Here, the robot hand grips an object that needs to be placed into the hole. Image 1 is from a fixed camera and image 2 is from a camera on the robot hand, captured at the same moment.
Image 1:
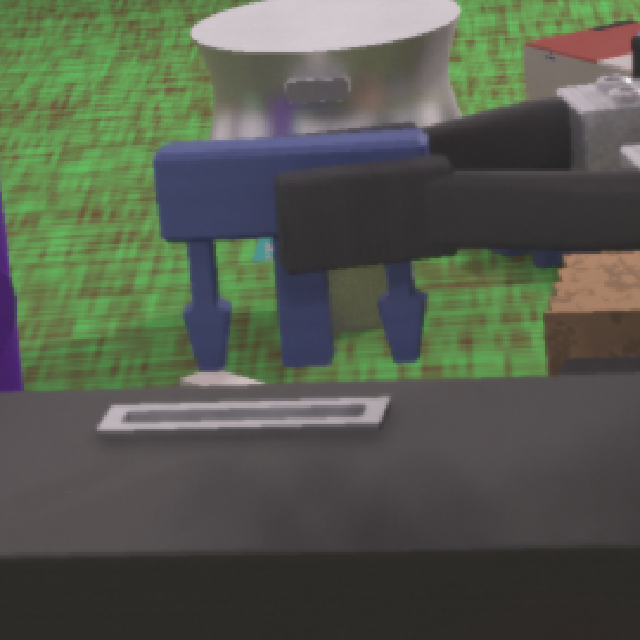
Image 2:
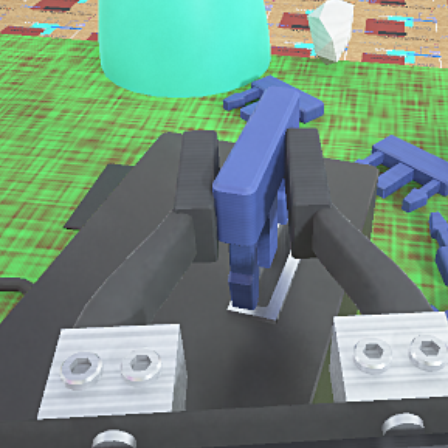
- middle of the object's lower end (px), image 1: [309, 362]
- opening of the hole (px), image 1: [243, 413]
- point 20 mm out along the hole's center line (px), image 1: [231, 291]
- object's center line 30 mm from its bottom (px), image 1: [292, 174]
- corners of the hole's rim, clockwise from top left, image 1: [127, 411], [368, 404], [362, 416], [119, 423]
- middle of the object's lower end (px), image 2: [262, 257]
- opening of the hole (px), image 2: [277, 253]
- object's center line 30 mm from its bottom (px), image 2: [261, 152]
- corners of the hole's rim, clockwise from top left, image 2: [286, 208], [307, 211], [267, 308], [243, 302]
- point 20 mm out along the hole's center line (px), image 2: [278, 192]
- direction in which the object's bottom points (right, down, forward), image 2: [-0.02, 0.79, 0.61]
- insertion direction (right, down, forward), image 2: [-0.02, 0.79, 0.61]
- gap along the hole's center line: 0.83 cm
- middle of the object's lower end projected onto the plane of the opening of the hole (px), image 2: [263, 282]
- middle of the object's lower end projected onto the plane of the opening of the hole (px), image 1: [314, 413]
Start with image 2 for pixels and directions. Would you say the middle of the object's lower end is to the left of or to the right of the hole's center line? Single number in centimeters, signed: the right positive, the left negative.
-0.38
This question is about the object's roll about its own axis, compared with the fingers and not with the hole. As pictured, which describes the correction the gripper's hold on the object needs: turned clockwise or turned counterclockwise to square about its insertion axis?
It needs to be turned counterclockwise.
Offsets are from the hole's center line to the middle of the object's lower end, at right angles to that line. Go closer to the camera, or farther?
Farther.
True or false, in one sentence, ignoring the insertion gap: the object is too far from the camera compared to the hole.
False, it is not too far from the camera.
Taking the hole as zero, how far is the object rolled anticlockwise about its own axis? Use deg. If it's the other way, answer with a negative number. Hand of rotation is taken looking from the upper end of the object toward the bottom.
+3
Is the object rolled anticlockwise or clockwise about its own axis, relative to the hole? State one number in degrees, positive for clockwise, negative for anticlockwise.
-3
